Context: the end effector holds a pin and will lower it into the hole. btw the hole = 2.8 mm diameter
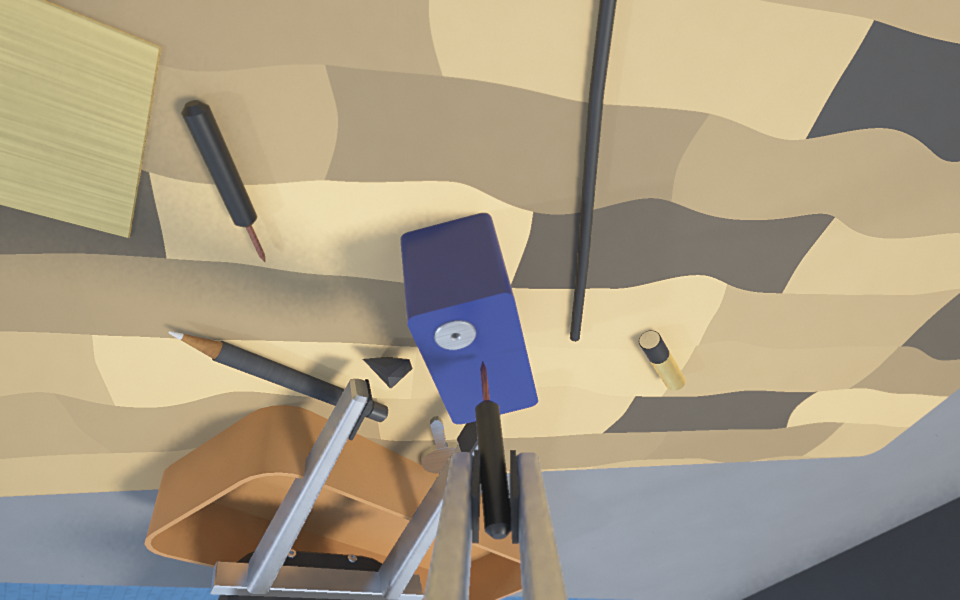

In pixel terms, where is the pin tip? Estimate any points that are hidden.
[482, 361]

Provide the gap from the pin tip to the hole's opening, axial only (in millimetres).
1.5 mm

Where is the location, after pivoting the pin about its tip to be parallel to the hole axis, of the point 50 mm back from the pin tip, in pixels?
[510, 502]

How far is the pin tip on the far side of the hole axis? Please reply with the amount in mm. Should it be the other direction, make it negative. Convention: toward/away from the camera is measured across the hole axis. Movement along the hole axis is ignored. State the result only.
+13.3

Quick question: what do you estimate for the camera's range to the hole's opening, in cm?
18.0 cm

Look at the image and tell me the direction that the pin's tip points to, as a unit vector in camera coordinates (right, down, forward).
[-0.07, -0.71, 0.70]

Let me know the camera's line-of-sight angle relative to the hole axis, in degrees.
49°

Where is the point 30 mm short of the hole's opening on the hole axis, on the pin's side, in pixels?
[468, 415]

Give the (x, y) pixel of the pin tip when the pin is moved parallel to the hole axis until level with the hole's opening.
[481, 357]

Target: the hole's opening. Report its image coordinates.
[455, 336]

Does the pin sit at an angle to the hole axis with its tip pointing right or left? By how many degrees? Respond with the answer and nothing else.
right, 5°

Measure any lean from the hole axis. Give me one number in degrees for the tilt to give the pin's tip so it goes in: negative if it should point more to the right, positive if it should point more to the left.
+5°

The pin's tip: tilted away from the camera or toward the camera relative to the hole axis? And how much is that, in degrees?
away, 1°

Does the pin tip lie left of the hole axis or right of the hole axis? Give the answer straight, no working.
right
